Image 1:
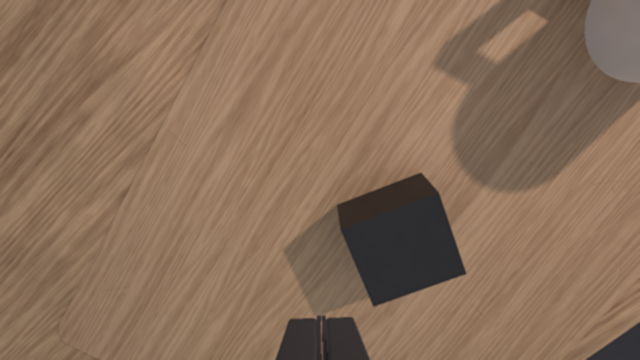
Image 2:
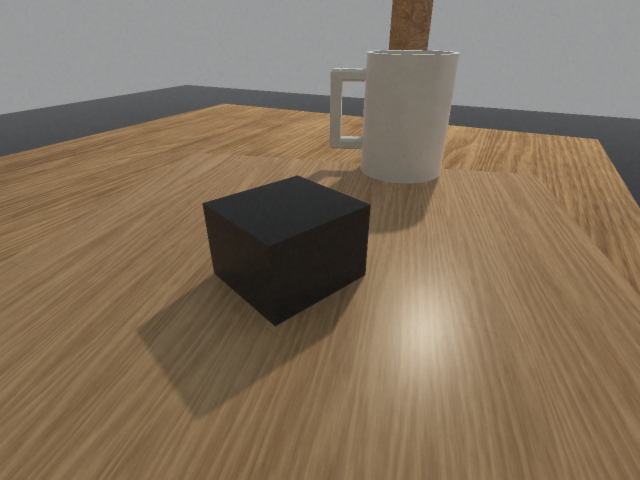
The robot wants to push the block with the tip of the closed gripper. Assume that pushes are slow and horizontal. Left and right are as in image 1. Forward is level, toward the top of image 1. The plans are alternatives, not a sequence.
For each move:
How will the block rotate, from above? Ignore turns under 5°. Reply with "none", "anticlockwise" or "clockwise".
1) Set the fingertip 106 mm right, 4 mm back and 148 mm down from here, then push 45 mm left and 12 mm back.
anticlockwise
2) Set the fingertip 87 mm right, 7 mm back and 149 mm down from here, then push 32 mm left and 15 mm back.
anticlockwise
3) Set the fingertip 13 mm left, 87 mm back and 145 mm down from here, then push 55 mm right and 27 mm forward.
anticlockwise
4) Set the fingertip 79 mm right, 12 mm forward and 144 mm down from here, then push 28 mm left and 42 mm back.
anticlockwise
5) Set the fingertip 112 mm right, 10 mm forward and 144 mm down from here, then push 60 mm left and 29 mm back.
anticlockwise
